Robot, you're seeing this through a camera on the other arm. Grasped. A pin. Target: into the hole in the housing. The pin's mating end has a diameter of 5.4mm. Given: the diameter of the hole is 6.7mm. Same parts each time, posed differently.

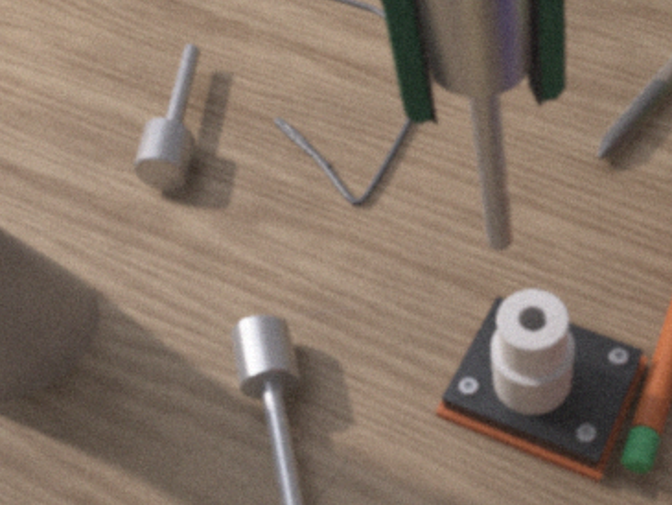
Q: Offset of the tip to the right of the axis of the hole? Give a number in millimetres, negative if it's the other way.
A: -7.0
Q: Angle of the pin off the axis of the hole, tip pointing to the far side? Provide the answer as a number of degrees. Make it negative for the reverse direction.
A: 0
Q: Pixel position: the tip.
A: (500, 240)

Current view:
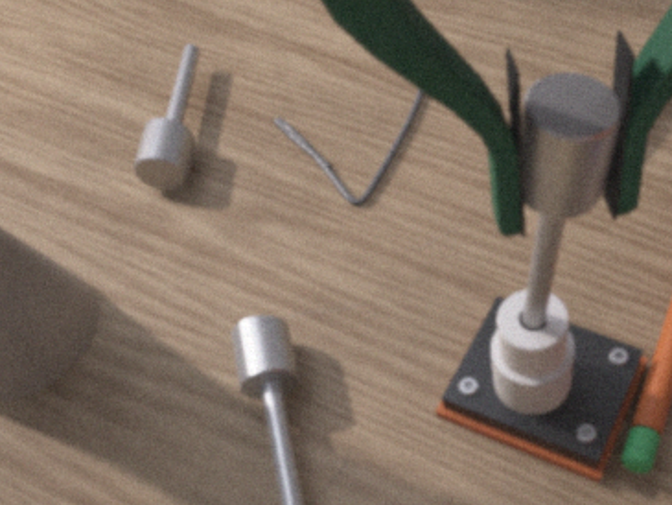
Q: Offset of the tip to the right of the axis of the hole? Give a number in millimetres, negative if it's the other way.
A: 0.1
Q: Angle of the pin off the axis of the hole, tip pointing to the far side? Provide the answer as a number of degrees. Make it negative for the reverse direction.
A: -1
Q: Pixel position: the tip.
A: (533, 318)

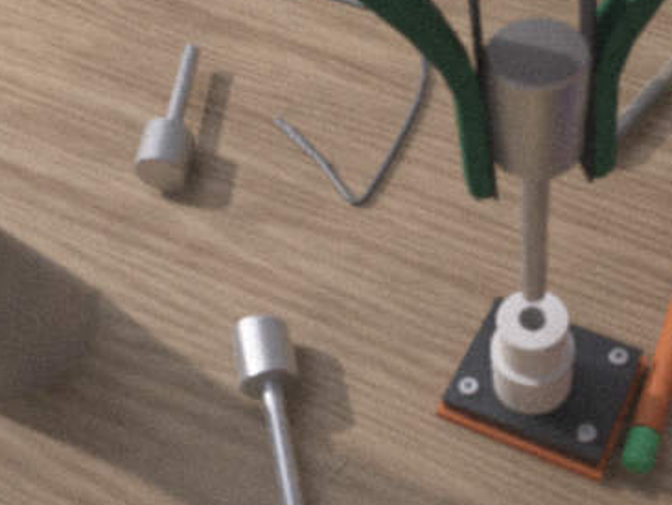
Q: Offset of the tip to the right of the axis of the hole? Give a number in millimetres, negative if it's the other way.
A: 0.0
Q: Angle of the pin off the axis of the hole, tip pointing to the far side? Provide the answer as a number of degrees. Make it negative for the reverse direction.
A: 0
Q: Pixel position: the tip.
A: (533, 293)

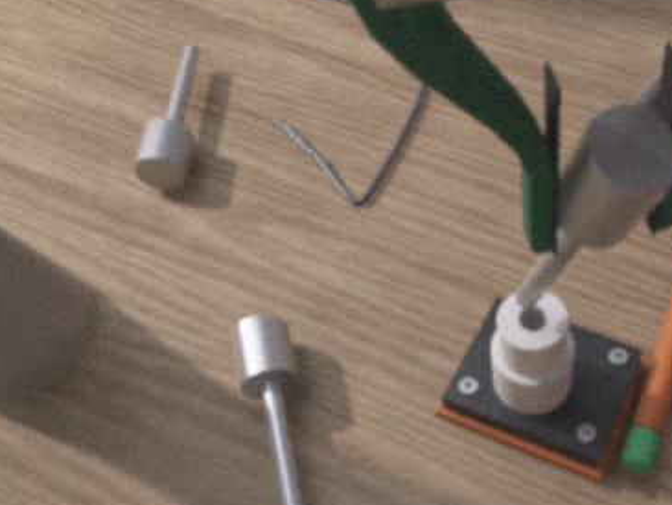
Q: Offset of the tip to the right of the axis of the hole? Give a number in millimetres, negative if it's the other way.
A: -1.5
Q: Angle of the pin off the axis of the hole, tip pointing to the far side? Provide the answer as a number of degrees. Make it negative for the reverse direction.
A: 12
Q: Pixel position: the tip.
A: (526, 297)

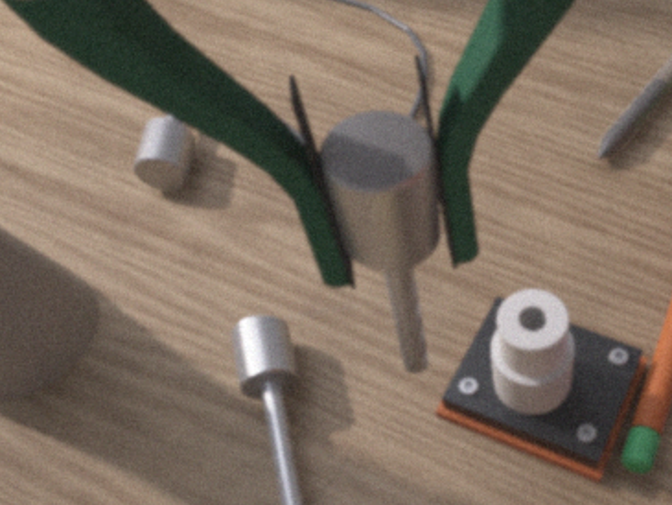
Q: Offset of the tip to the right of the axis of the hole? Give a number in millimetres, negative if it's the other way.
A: -27.1
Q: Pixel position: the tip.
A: (416, 362)

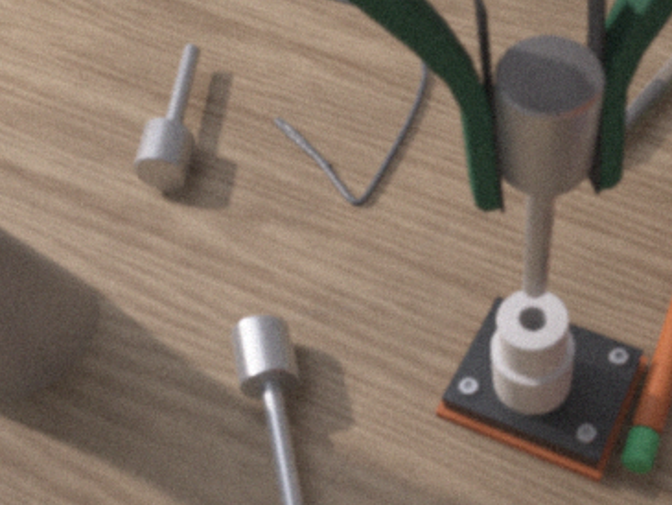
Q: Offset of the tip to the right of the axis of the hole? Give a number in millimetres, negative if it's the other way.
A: 0.2
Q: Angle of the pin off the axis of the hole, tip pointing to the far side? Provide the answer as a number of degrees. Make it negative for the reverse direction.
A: 6
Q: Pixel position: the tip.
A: (535, 288)

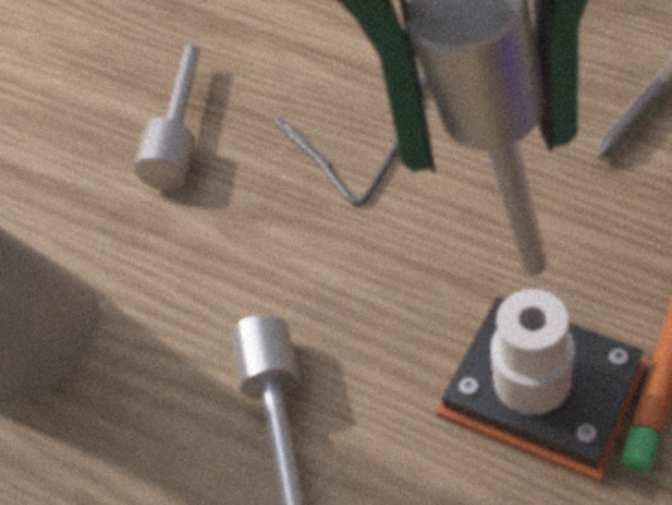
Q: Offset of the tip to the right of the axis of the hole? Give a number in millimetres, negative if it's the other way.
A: 0.0
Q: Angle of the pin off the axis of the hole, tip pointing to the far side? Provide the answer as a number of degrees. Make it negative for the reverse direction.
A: 5
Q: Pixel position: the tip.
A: (534, 263)

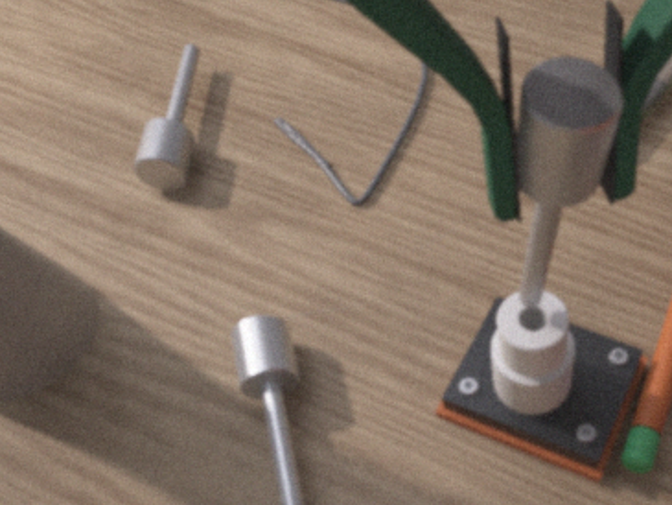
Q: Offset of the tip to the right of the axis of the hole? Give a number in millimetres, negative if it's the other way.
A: -0.8
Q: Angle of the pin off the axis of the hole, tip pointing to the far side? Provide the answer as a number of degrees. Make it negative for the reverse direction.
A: 3
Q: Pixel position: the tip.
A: (530, 297)
